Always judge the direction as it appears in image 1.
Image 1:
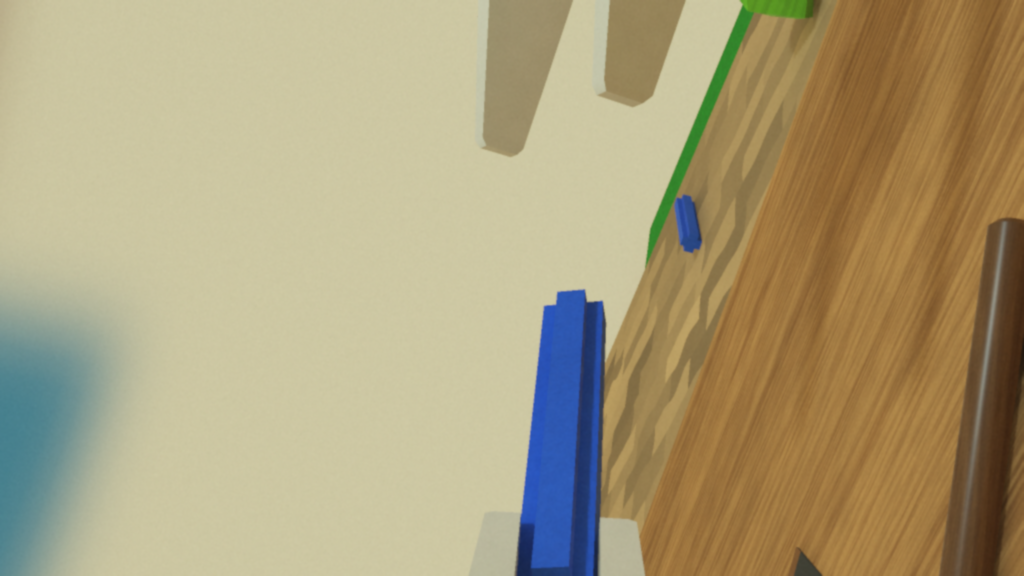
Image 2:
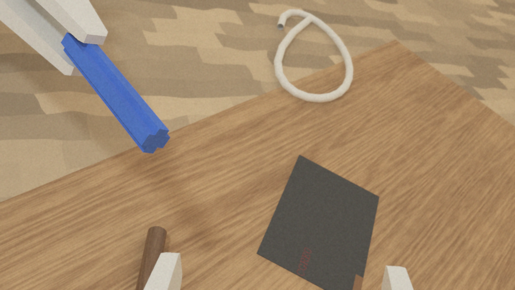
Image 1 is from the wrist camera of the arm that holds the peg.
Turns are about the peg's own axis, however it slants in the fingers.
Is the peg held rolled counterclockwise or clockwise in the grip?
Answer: Counterclockwise
